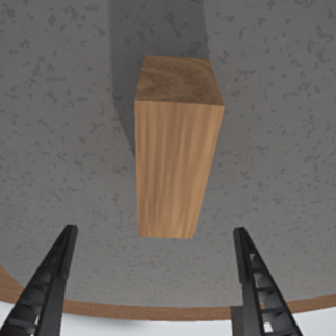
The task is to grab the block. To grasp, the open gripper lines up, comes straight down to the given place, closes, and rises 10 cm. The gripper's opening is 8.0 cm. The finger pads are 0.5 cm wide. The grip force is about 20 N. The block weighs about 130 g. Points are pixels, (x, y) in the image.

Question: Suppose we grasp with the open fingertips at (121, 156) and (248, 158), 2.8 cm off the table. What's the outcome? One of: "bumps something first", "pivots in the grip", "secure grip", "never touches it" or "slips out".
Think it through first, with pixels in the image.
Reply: Way in: clear.
The fingers overlap it by 2.5 cm from their tips.
Width at the pads: 3.7 cm
Once gripped, the pads press on it head-on.
Weight: about 130 g
Center of mass: (171, 155), 0.1 cm horizontally from the middle of where it's gripped
The pads can hold that.
Answer: secure grip
